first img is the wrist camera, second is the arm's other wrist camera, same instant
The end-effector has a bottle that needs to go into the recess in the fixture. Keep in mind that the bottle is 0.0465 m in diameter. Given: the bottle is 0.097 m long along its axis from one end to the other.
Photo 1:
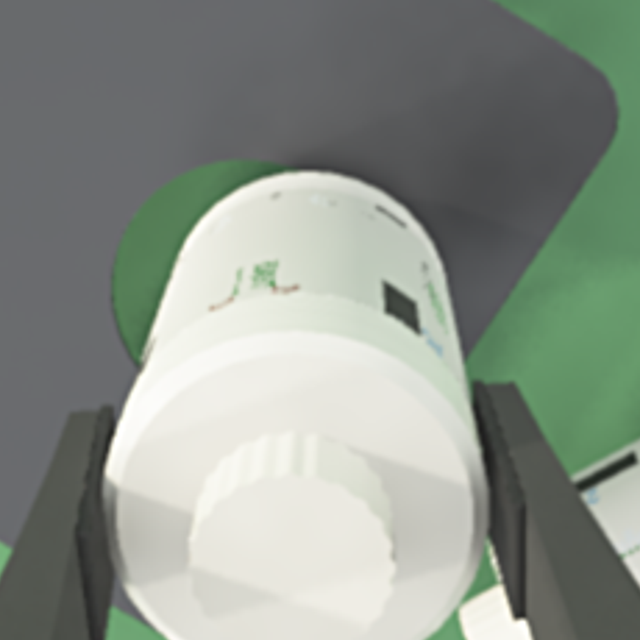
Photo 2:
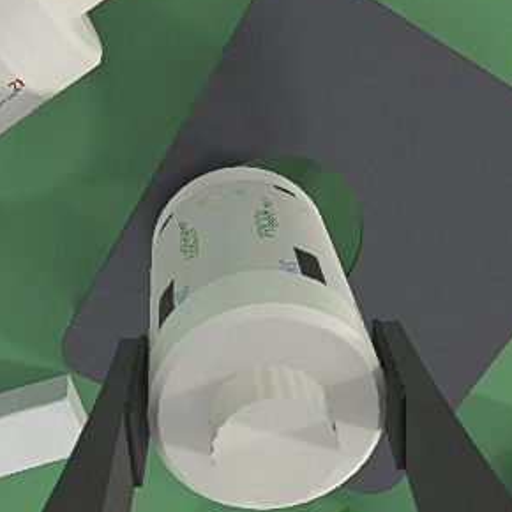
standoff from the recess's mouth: 5.0 mm
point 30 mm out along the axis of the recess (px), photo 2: (295, 287)
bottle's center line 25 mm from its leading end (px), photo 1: (305, 354)
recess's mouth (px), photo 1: (247, 296)
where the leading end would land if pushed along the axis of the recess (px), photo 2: (237, 241)
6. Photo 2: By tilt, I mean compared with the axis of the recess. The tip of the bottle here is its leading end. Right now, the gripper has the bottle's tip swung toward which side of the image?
Right
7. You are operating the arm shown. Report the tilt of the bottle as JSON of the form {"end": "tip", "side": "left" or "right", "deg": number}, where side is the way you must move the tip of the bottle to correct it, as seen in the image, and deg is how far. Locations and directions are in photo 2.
{"end": "tip", "side": "left", "deg": 2}
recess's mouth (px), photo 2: (277, 239)
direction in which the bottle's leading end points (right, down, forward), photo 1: [0.04, -0.37, 0.93]
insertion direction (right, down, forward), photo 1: [0.09, -0.34, 0.94]
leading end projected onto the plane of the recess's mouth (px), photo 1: (310, 297)
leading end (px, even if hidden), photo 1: (308, 305)
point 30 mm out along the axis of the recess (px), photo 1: (227, 348)
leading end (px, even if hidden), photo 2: (239, 248)
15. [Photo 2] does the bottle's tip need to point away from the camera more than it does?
no
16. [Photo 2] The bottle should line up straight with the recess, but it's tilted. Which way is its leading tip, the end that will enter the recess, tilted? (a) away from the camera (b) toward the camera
a
